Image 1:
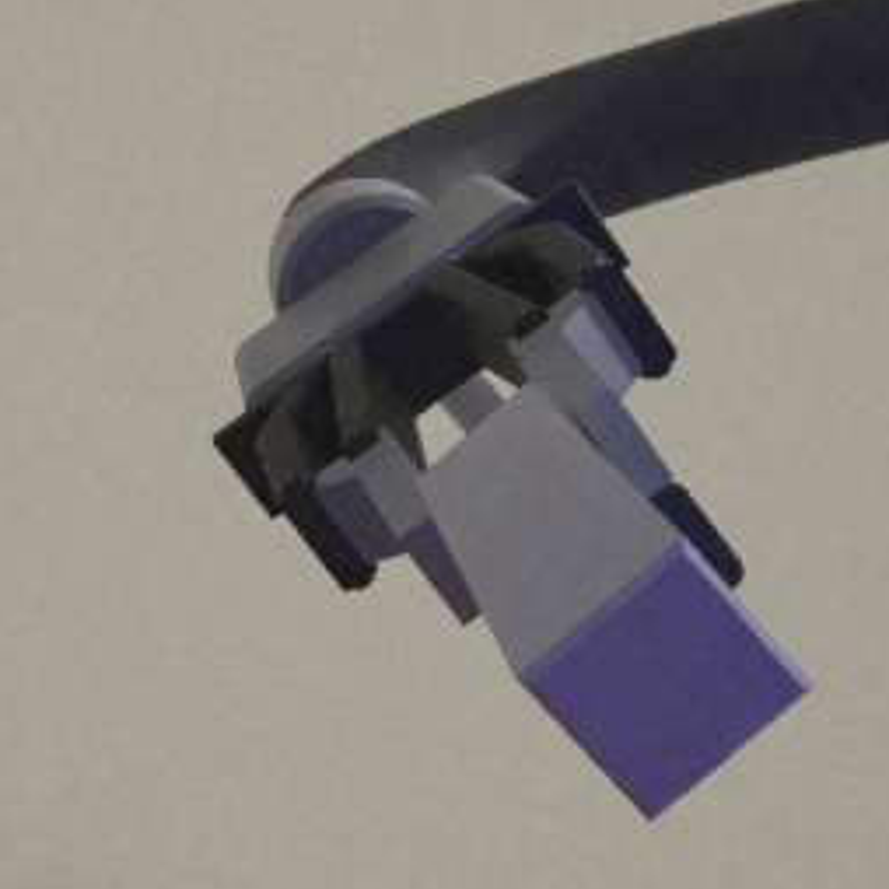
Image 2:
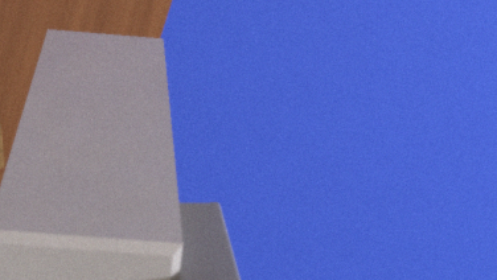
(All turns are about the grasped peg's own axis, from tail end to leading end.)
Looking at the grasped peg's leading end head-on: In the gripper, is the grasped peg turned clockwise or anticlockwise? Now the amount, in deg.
anticlockwise, 6°

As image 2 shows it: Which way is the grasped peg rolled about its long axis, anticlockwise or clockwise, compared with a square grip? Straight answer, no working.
clockwise
